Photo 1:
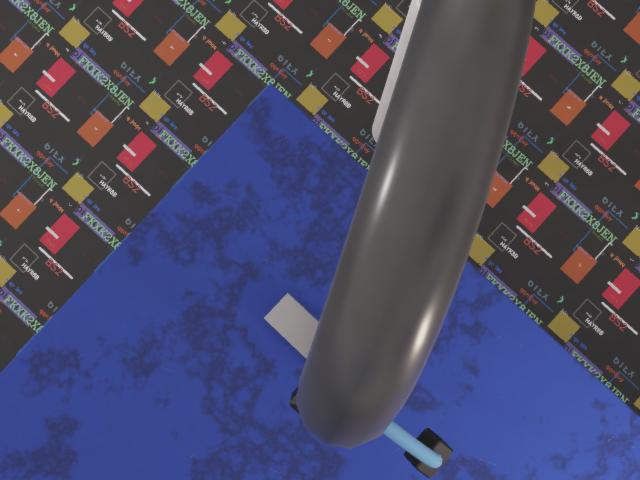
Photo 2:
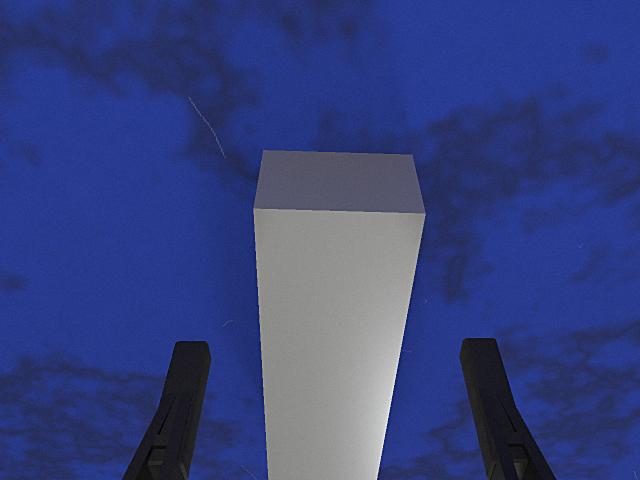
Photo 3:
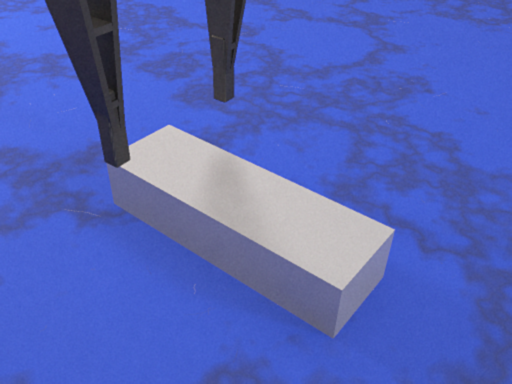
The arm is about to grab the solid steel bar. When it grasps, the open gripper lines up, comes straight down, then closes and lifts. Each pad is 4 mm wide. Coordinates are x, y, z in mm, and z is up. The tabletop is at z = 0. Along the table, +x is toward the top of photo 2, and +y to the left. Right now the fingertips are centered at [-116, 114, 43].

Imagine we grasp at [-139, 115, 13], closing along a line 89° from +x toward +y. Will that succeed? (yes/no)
yes
